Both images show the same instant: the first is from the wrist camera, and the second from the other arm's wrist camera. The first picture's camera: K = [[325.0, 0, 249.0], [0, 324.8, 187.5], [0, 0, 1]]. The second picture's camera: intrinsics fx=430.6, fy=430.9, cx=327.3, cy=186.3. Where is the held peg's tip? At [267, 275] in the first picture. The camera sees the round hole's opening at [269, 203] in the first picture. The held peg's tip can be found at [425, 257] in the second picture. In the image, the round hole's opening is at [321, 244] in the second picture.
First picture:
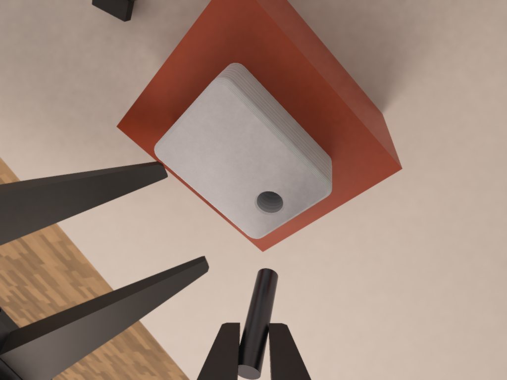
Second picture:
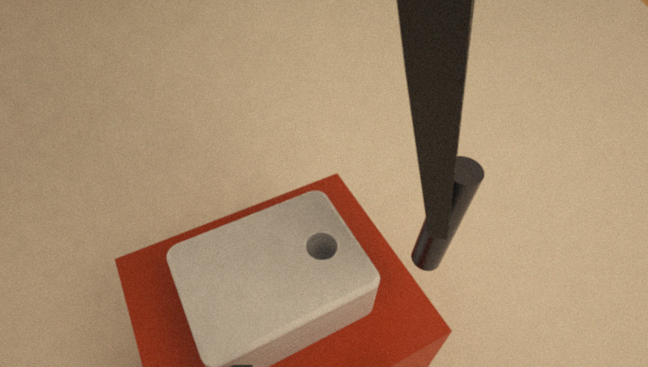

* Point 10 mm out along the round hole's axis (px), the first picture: [265, 217]
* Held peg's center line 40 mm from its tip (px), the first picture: [250, 357]
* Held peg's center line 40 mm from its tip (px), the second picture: [458, 183]
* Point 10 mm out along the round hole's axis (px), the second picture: [322, 229]
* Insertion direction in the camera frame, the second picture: [-0.03, 0.64, 0.77]
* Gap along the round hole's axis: 8.4 mm
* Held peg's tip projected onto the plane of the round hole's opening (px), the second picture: [420, 269]
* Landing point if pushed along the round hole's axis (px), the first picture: [270, 262]
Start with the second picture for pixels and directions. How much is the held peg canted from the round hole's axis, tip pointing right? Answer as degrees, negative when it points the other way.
-1
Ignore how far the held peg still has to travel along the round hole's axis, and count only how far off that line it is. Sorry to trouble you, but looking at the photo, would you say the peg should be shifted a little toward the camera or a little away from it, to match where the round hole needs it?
away
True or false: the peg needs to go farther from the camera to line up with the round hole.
True
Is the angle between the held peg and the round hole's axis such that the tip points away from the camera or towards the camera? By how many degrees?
Away, 1 degree
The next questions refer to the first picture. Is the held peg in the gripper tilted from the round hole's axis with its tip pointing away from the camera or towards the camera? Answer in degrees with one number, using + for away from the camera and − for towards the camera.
-1
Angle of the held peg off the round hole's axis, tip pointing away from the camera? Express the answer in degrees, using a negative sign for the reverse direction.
-1
